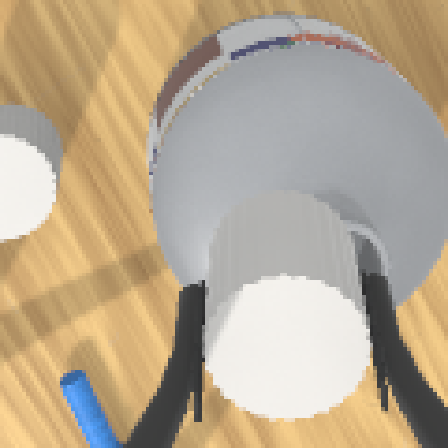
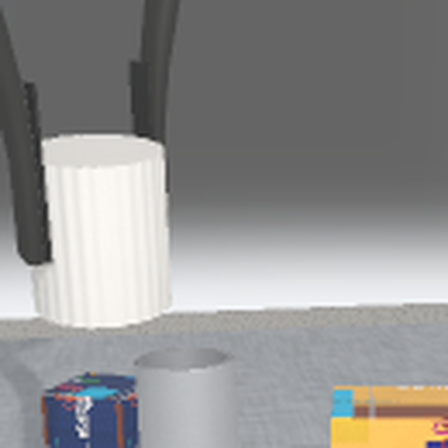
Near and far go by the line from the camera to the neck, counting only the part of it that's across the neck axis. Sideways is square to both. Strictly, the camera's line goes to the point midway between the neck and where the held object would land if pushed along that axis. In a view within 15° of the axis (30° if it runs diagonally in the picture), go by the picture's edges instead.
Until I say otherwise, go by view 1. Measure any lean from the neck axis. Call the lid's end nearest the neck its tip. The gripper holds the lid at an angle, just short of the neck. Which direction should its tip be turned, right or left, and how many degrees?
Left, 8.2 degrees
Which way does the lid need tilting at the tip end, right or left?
Left
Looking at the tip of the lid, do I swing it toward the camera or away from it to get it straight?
Away
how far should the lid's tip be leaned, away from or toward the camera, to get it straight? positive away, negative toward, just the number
+4.0°
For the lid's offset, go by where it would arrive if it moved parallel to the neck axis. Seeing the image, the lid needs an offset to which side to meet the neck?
The right
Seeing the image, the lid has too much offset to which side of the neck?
The left
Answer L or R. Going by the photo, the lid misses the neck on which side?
L
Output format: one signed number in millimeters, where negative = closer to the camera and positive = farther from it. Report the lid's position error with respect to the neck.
-12.1
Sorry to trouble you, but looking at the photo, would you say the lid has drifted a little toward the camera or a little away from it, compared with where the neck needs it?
toward
